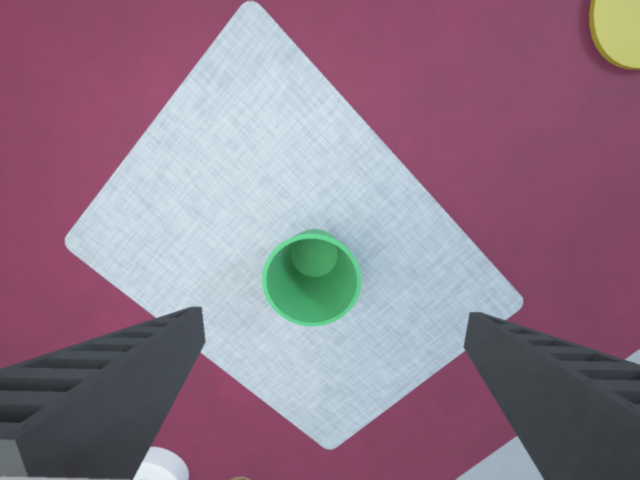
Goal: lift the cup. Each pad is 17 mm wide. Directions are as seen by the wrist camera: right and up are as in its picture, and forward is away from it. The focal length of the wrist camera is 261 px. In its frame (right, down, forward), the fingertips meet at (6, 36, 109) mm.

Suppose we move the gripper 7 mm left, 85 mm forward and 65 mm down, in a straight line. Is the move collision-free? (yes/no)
yes
